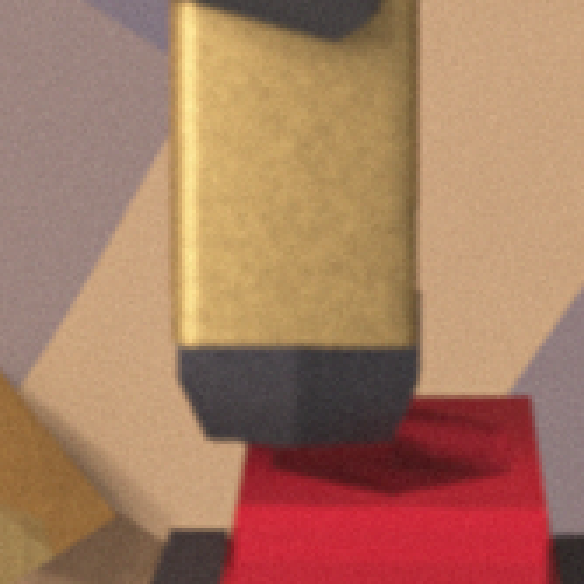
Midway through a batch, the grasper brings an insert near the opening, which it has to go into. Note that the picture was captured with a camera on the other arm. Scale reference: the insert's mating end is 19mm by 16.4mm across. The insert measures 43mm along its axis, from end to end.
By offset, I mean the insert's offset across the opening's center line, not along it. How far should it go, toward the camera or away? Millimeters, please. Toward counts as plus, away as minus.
-3.5 mm

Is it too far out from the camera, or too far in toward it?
Too far in toward the camera, 3.5 mm.

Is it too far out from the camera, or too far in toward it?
Too far in toward the camera, 3.5 mm.

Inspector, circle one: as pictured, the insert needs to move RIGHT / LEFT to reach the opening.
Right

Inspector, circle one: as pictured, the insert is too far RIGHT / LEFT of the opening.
Left

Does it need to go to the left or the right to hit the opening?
right

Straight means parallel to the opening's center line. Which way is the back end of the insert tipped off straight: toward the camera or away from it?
The back end is tipped away from the camera.

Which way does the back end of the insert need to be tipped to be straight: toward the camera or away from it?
The back end needs to be tipped toward the camera.
